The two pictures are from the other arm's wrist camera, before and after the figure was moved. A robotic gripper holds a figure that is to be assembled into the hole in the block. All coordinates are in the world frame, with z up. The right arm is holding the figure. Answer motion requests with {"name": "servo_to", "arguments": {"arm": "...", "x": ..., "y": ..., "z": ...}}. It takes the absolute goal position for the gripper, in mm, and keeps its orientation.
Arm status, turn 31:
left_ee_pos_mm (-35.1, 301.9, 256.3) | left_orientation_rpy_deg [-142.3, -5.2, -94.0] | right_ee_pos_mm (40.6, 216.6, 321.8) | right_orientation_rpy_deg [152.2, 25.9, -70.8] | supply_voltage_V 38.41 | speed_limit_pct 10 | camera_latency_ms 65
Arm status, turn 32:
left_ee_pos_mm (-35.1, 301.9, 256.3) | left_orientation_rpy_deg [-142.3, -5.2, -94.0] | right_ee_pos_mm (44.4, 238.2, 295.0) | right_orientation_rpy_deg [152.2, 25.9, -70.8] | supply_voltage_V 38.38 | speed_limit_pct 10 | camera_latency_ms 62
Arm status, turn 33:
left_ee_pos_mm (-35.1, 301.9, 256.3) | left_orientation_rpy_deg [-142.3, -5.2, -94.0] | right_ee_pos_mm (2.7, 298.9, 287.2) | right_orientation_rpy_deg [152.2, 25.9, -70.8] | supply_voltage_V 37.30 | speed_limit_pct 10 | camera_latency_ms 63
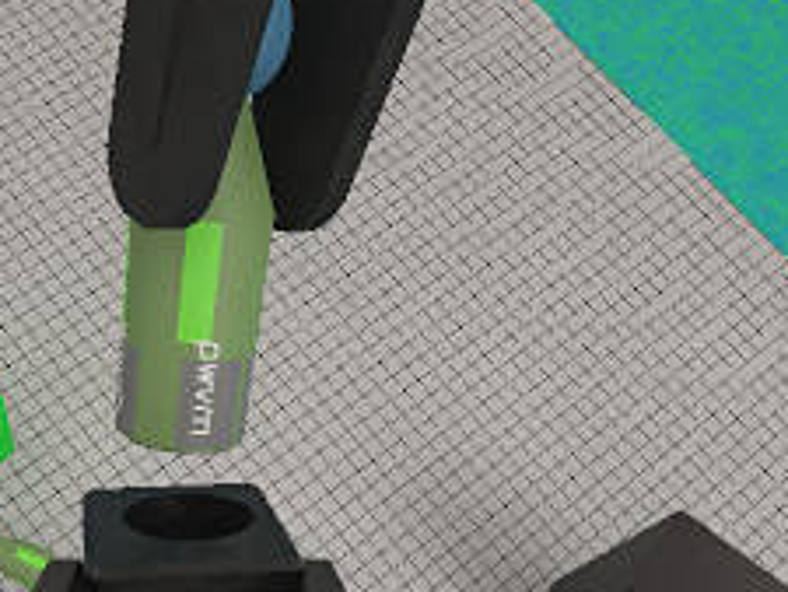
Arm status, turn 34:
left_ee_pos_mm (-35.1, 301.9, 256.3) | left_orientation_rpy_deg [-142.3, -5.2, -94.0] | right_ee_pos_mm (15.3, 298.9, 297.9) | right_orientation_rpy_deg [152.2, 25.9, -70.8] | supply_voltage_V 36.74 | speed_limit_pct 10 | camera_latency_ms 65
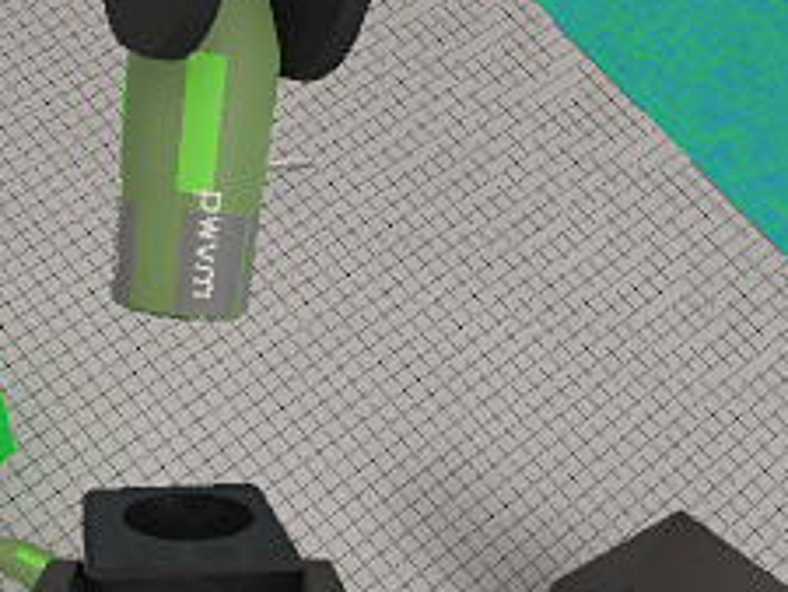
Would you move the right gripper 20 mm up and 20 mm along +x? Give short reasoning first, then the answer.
Now at (15.3, 298.9, 297.9)
Move by (20.0, 0.0, 20.0)
x: 15.3 + 20.0 = 35.3
y: 298.9 + 0.0 = 298.9
z: 297.9 + 20.0 = 317.9
Answer: {"name": "servo_to", "arguments": {"arm": "right", "x": 35.3, "y": 298.9, "z": 317.9}}
